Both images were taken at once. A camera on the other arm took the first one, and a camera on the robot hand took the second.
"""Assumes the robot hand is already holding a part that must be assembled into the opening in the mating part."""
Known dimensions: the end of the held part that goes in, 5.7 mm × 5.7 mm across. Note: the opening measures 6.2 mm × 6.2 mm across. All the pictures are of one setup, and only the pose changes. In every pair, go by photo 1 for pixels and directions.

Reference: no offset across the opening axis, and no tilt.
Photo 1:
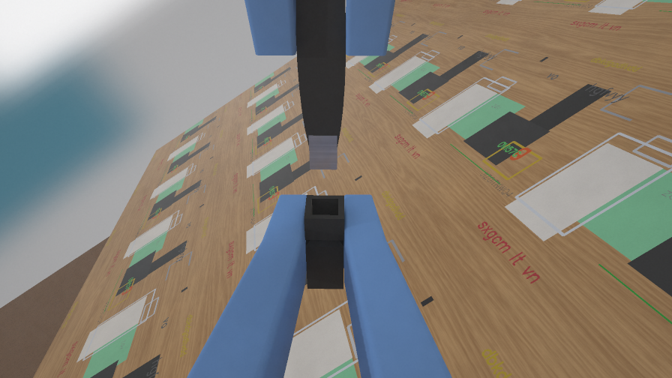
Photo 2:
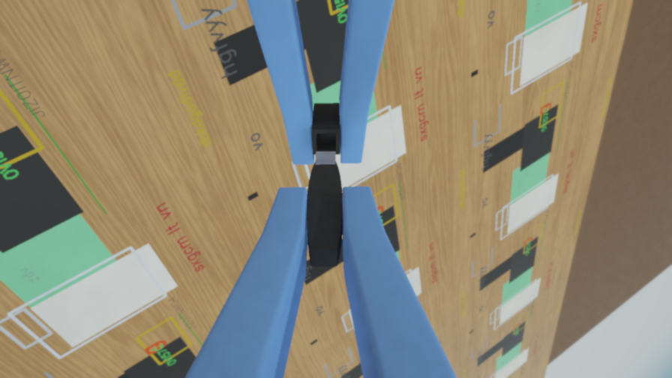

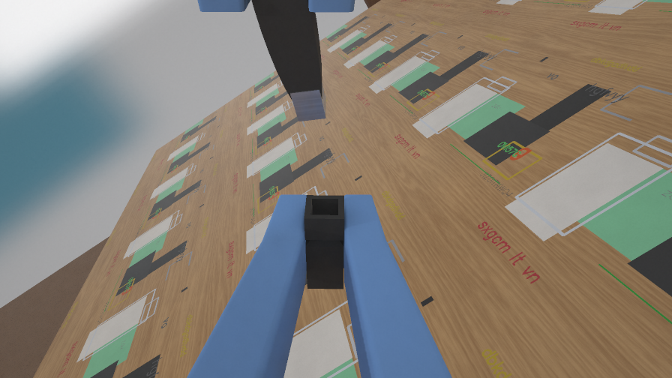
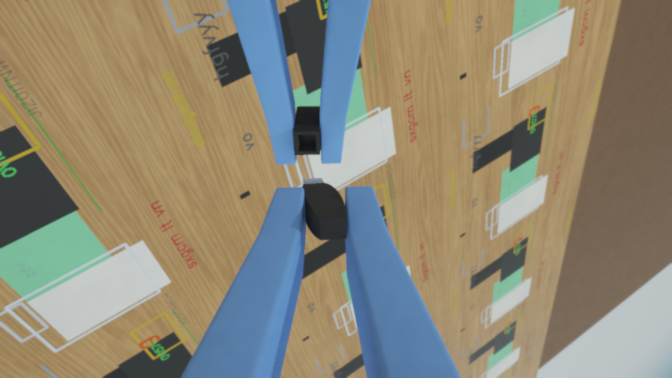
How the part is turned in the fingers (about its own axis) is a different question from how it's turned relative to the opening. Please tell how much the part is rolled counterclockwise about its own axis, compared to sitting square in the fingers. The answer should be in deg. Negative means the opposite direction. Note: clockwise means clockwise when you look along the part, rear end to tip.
1
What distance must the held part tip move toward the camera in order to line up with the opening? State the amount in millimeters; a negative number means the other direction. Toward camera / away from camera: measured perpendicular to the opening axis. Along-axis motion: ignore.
4.1
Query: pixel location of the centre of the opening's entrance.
[324, 206]
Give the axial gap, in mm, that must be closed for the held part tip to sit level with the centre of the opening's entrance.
22.2 mm

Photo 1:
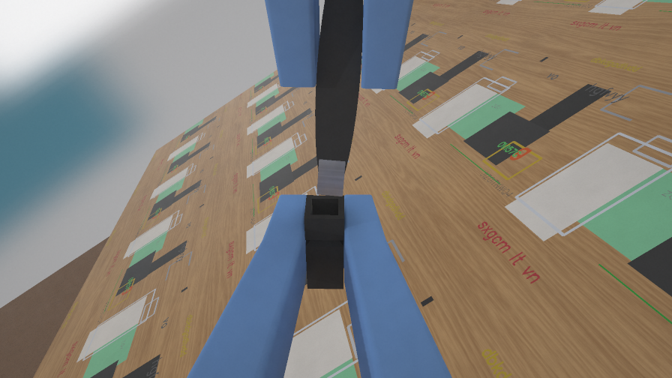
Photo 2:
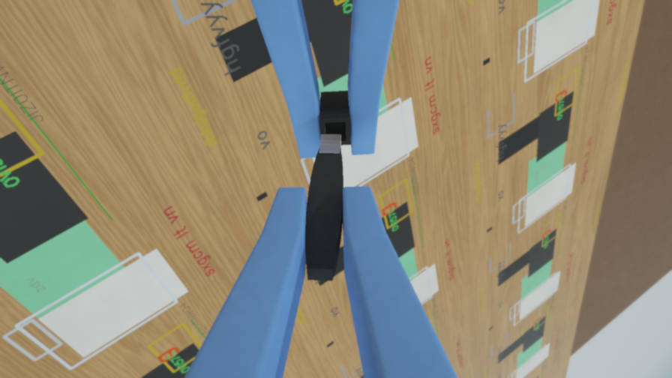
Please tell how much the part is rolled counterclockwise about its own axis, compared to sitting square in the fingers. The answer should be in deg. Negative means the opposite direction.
0
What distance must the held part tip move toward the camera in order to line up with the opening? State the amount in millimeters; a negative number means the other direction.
1.3
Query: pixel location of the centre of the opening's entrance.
[324, 206]
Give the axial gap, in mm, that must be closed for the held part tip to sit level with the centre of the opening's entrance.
3.4 mm
